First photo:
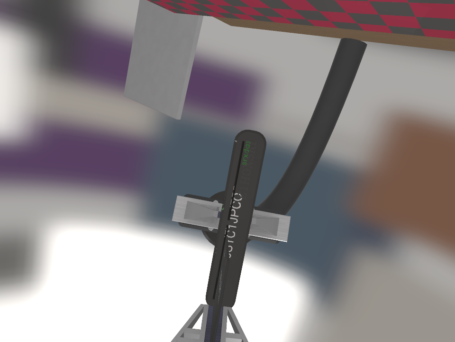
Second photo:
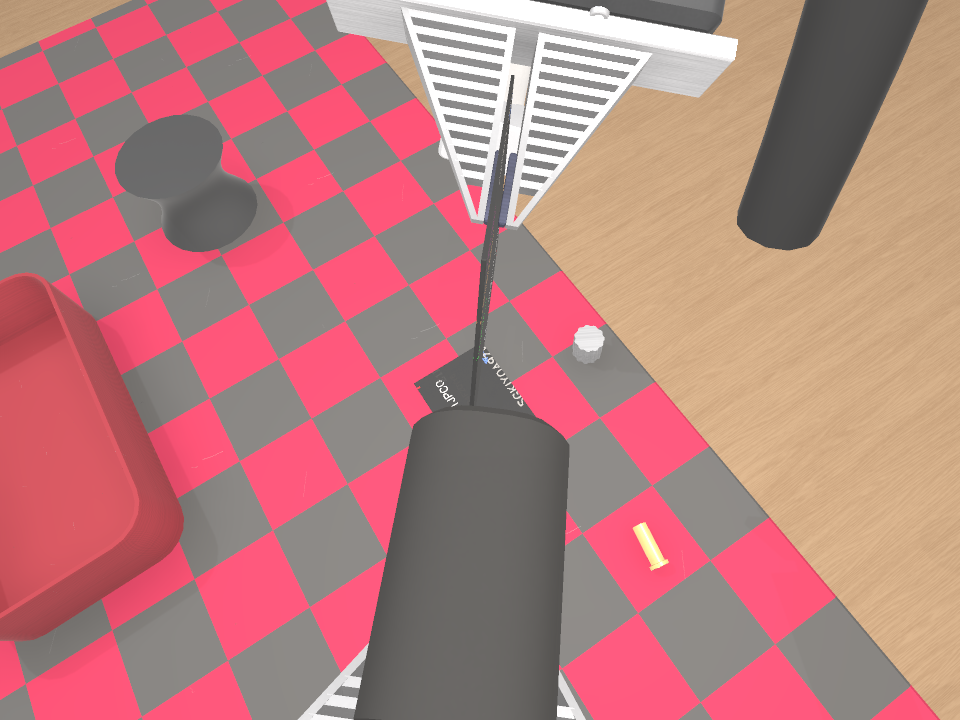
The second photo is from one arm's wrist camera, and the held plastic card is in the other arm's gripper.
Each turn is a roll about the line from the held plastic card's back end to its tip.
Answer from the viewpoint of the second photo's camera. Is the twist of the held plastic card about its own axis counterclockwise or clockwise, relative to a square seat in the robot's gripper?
counterclockwise
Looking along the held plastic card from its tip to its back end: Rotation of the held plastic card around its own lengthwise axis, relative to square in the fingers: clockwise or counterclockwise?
counterclockwise
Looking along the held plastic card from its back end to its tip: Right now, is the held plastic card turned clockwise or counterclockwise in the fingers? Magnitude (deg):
clockwise, 4°
